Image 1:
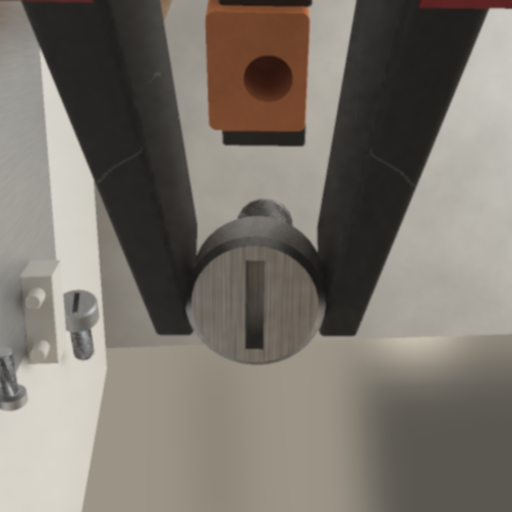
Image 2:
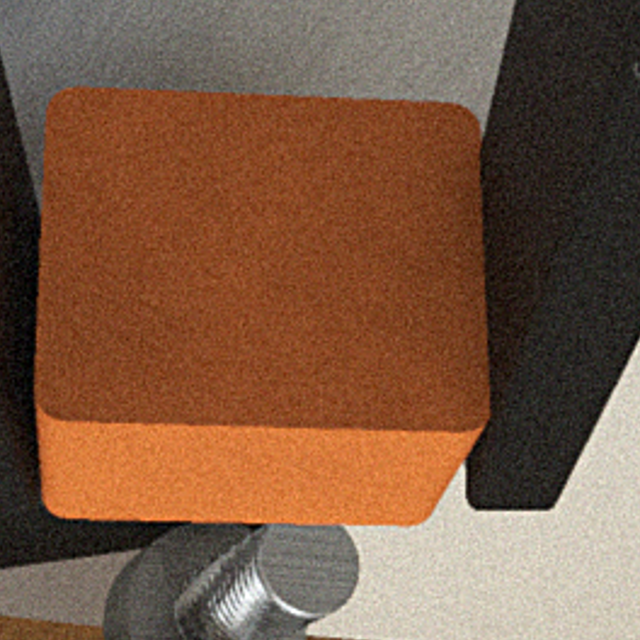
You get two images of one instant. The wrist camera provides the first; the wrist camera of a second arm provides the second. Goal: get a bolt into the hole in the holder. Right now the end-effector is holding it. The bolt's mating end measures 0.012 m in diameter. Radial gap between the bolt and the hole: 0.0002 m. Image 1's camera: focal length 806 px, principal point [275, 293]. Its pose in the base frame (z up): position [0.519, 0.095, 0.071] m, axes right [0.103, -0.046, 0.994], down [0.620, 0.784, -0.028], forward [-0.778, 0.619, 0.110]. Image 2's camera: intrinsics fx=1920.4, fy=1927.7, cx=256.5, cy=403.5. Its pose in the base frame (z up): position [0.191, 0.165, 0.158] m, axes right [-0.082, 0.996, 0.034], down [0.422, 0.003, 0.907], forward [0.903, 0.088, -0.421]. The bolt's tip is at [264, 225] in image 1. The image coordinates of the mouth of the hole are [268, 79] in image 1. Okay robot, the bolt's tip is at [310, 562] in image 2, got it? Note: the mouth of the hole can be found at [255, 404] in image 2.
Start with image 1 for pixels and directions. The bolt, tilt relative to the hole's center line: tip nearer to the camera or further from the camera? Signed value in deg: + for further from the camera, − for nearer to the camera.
15
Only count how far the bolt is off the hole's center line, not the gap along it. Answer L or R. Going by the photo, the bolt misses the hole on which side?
L
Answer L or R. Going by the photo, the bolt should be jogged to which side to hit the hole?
R
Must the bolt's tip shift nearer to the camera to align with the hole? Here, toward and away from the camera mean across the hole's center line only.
yes
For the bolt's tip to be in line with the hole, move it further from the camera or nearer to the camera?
nearer
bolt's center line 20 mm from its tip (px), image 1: [260, 259]
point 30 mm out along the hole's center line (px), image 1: [268, 135]
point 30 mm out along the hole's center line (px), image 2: [228, 511]
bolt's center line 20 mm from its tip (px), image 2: [246, 598]
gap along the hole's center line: 50 mm
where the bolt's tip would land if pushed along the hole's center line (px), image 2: [379, 399]
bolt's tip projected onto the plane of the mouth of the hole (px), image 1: [264, 116]
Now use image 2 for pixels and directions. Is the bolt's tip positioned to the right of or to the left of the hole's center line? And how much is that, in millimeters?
9 mm right
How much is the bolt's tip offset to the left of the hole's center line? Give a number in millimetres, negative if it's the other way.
-9
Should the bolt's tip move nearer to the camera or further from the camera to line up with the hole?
nearer
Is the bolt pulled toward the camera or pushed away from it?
pushed
